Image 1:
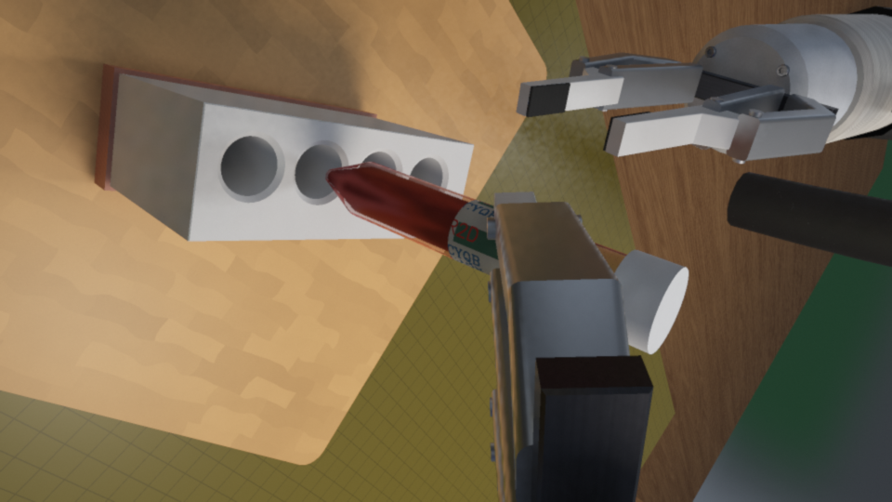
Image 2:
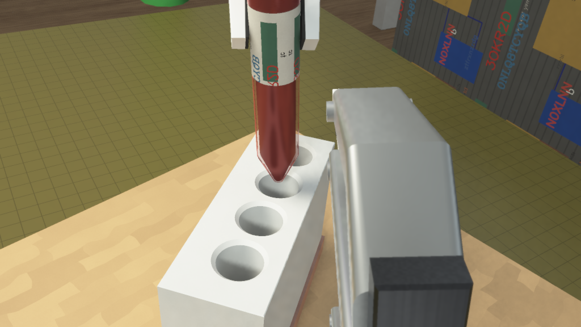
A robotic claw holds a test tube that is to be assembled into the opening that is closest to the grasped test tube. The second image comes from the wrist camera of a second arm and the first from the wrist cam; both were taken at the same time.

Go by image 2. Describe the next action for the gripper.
Swing the test tube's tail end 4° right and 7° farther from the camera, pivoting on its tip. Shift the test tube 1.4 mm farther from the camera. Then push it straight in.
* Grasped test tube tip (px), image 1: (330, 175)
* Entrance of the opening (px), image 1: (322, 173)
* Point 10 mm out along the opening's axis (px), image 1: (338, 179)
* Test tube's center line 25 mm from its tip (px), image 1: (380, 195)
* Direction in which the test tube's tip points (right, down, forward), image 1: [-0.78, -0.34, 0.53]
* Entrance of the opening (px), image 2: (279, 182)
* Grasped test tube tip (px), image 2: (278, 179)
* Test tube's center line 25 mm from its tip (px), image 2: (277, 140)
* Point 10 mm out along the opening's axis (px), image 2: (280, 166)
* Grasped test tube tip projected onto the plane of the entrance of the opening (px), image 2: (278, 184)
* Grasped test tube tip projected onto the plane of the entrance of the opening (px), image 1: (325, 173)
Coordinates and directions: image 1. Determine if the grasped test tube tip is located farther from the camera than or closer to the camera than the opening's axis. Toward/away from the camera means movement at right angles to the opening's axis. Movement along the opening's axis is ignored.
Farther
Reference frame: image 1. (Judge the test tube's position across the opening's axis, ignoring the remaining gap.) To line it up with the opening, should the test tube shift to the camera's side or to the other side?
the camera's side
